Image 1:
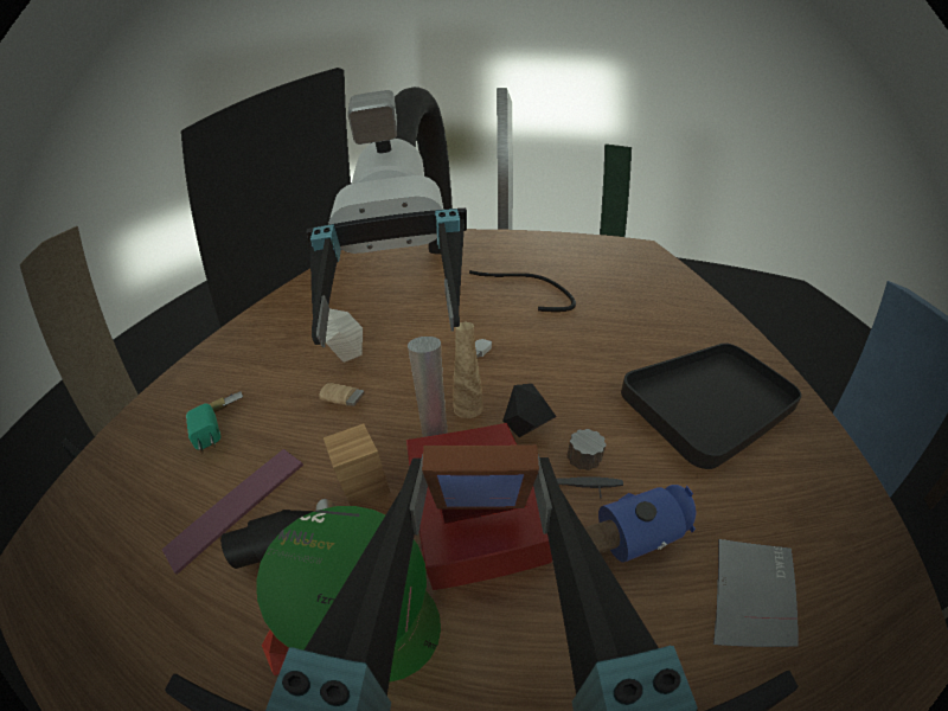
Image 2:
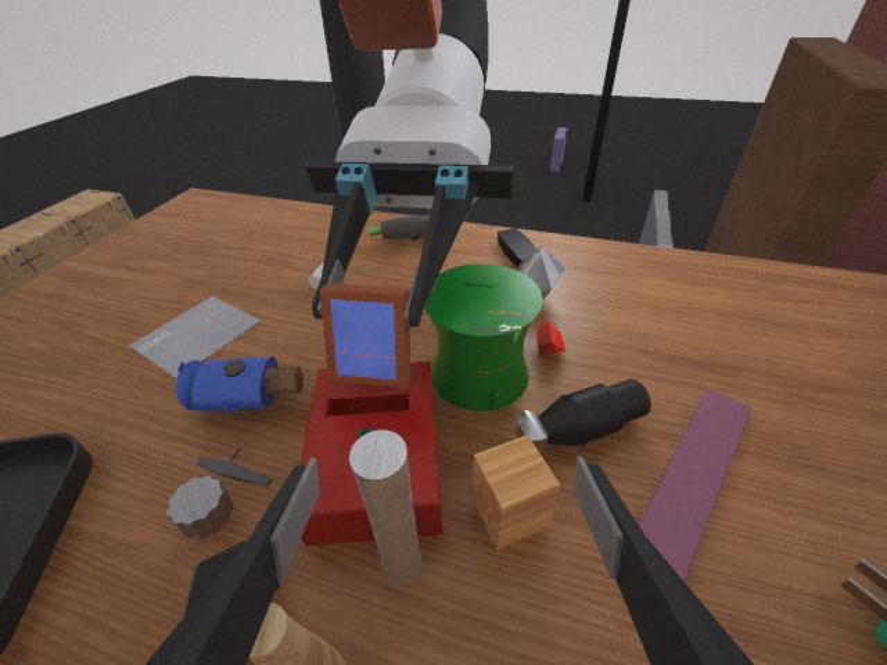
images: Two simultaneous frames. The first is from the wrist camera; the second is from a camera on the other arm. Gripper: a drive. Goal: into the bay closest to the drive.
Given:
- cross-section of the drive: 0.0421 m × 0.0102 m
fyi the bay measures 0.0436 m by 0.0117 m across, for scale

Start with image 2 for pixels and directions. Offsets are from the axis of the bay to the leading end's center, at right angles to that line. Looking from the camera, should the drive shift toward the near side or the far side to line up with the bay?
Near side
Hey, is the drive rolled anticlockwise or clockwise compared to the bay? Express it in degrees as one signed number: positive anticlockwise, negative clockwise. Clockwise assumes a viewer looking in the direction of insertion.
-14
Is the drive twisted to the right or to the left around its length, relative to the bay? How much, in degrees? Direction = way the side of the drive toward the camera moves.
14° left
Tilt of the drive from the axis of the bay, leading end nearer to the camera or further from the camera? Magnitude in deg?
17° nearer
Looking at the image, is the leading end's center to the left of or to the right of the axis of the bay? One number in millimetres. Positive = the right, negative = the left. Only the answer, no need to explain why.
3.4
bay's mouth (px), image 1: (483, 505)
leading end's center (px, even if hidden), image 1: (480, 499)
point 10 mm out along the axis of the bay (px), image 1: (483, 494)
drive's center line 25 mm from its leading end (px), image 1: (480, 482)
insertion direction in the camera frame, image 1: [0.02, 0.85, 0.52]
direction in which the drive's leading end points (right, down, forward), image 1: [0.01, 0.65, 0.76]
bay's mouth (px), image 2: (368, 403)
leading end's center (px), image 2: (370, 380)
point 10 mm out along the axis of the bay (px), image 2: (365, 391)
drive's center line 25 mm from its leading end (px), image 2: (367, 337)
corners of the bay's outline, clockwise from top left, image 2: (329, 398), (408, 392), (408, 408), (326, 414)
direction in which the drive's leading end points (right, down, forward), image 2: [-0.01, 0.92, 0.39]
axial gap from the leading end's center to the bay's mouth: 12.6 mm
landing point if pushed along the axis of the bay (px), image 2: (373, 396)
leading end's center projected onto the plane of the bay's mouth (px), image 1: (481, 513)
